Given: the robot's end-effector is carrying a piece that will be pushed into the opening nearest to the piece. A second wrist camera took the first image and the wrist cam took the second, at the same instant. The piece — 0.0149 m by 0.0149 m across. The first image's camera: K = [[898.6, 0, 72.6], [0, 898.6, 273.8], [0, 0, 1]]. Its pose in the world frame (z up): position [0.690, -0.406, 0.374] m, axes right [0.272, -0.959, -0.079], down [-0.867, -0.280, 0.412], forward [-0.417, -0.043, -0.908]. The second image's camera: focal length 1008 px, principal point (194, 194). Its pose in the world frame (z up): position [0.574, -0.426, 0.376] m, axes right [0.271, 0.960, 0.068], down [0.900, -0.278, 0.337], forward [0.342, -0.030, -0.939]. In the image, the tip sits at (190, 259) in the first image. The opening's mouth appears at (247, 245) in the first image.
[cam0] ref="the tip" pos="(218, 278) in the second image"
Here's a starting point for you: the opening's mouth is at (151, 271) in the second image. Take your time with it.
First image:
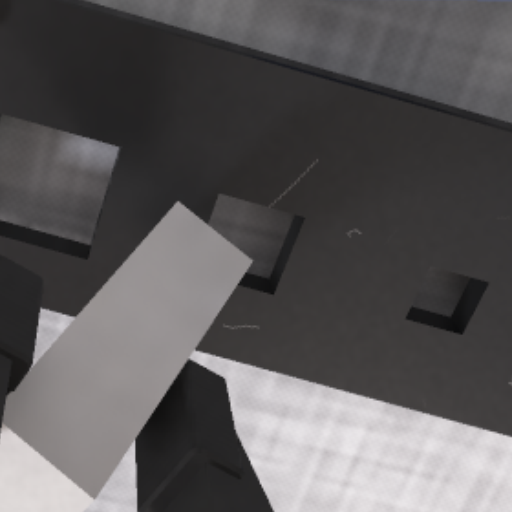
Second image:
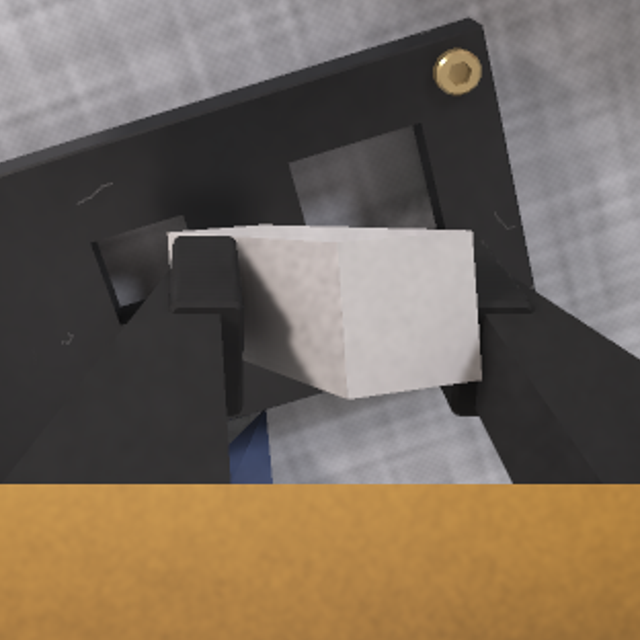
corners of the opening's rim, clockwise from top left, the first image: (219, 193), (305, 217), (273, 295), (191, 272)
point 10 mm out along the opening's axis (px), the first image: (253, 268)
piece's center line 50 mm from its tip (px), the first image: (35, 462)
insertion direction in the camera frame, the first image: [0.08, -0.41, 0.91]
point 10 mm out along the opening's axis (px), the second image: (152, 298)
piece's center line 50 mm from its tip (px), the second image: (389, 308)
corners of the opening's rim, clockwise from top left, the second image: (90, 242), (182, 214), (210, 298), (120, 325)
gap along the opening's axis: 12 mm
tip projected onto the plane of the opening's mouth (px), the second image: (212, 248)
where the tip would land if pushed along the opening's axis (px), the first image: (188, 232)
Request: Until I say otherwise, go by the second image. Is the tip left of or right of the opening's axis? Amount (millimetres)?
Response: right, 10 mm
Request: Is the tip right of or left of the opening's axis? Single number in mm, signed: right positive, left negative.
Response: 10
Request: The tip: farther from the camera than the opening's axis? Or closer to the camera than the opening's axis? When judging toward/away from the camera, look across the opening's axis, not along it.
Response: closer
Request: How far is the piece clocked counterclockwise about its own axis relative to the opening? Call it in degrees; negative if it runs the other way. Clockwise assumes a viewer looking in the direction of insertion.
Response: -17
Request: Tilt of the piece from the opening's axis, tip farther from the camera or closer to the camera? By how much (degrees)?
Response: farther, 18°
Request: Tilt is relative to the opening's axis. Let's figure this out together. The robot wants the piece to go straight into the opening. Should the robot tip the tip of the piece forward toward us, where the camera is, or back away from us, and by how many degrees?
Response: Forward toward us, 18 degrees.
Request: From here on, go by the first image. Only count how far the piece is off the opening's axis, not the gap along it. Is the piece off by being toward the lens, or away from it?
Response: Toward the lens, 4 mm.
